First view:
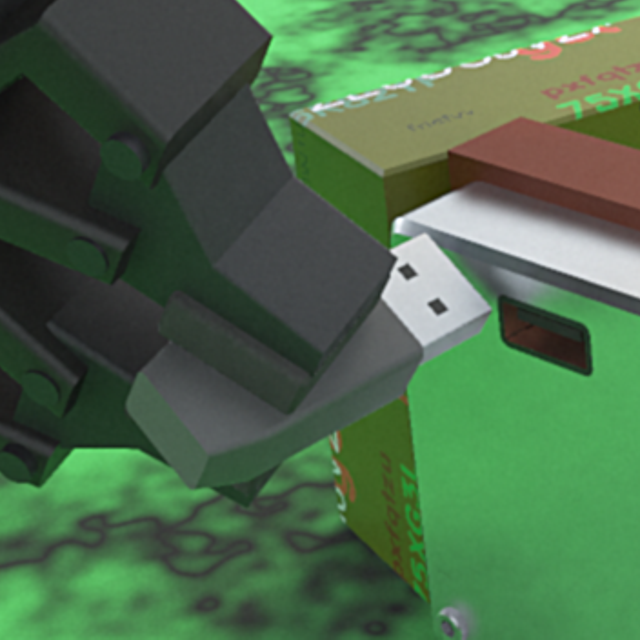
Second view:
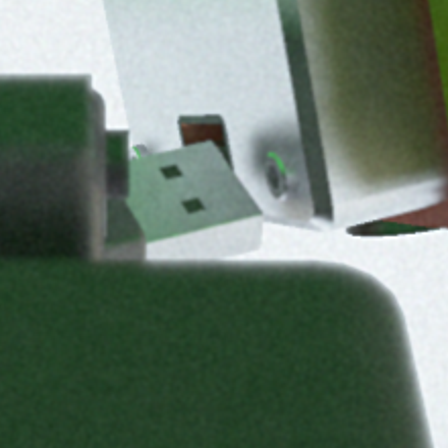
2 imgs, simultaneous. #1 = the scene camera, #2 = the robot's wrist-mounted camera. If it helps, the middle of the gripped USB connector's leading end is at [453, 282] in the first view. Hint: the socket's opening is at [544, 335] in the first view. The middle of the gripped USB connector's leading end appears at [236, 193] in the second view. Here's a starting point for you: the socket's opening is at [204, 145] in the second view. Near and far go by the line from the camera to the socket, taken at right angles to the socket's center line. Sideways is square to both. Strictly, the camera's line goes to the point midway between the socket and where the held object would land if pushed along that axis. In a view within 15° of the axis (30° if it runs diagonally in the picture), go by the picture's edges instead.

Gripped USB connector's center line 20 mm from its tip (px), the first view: [317, 352]
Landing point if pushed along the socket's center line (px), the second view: [255, 188]
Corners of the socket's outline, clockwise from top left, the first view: [502, 301], [584, 330], [587, 370], [505, 339]
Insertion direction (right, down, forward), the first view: [0.66, -0.31, 0.69]
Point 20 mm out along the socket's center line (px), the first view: [411, 410]
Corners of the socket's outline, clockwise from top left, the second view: [180, 123], [222, 122], [231, 170], [189, 166]
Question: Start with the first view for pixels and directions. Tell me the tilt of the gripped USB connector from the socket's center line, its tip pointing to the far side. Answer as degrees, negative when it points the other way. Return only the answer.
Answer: 0
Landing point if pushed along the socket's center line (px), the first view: [466, 275]
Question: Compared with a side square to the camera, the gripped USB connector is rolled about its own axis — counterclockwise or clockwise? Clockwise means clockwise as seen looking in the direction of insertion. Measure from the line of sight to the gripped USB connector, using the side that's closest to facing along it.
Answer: Counterclockwise
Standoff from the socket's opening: 2.0 mm
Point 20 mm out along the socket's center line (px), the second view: [20, 189]
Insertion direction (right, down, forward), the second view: [0.93, -0.24, 0.26]
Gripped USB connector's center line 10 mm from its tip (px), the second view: [138, 217]
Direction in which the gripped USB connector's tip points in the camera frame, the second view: [0.93, -0.24, 0.26]
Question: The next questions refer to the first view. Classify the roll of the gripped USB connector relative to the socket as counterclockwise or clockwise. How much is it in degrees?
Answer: 35° clockwise
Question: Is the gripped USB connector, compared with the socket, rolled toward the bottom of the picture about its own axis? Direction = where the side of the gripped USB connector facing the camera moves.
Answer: Yes
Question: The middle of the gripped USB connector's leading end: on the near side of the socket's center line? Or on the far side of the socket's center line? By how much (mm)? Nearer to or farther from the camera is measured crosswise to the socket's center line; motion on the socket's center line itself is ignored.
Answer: 7.3 mm to the far side
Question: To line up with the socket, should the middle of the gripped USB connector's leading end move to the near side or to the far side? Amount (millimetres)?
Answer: 7.3 mm to the near side
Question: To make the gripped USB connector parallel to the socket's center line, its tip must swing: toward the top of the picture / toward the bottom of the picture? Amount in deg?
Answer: 0°
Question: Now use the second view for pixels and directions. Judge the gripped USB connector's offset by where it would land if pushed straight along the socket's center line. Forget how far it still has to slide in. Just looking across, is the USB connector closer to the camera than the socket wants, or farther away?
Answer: closer
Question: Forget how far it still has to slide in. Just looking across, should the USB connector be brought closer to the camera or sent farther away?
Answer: farther away
